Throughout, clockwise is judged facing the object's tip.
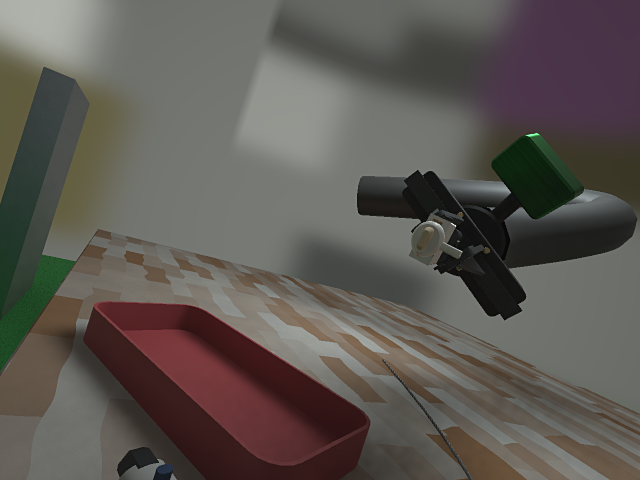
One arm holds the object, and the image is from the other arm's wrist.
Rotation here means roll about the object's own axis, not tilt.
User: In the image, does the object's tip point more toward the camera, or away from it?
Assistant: toward
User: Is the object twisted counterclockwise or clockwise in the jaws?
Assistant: counterclockwise
